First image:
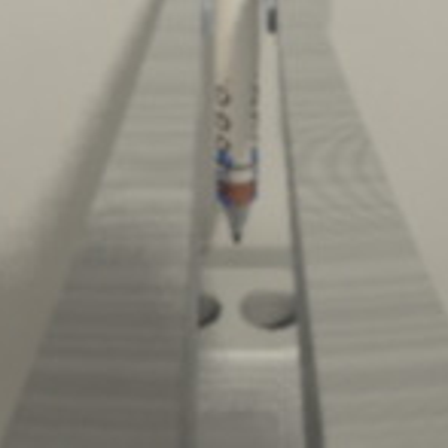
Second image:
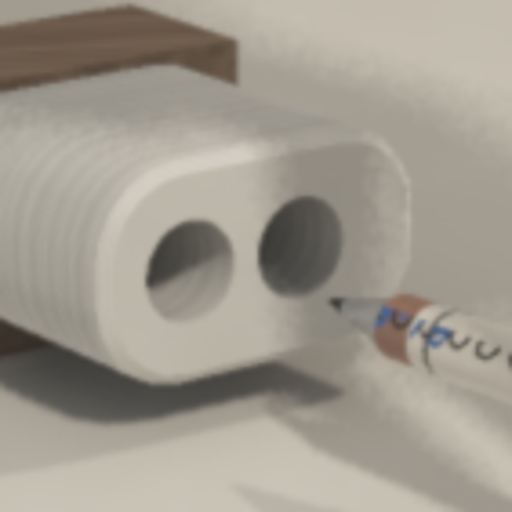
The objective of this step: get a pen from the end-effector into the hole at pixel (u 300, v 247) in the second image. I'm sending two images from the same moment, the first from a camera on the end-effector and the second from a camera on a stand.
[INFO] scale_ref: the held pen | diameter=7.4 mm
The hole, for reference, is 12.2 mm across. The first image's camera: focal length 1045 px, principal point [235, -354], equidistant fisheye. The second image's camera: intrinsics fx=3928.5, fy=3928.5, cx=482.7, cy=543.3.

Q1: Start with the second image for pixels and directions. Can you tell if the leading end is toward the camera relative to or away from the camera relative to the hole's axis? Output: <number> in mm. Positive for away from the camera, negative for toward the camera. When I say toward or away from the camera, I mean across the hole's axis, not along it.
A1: -7.5

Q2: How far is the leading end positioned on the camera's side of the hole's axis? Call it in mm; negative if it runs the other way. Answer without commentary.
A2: 7.5

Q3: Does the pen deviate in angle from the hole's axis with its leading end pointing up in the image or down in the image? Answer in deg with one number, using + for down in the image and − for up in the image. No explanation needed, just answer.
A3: 1

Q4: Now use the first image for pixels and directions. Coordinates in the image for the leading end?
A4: [236, 242]

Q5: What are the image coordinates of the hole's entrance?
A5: [189, 307]

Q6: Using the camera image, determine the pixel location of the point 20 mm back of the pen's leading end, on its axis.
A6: [236, 159]

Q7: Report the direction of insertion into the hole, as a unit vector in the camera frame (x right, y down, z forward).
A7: [-0.01, 0.99, 0.15]

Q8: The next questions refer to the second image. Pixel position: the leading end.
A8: [331, 301]

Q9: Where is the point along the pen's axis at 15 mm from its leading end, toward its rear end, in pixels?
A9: [416, 332]

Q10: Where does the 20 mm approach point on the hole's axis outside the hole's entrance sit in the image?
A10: [408, 289]

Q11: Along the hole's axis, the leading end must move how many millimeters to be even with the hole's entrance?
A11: 17.2 mm

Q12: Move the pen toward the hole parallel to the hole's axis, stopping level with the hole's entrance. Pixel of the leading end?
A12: [239, 264]

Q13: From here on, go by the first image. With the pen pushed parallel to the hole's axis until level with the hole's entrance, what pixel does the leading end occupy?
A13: [235, 306]
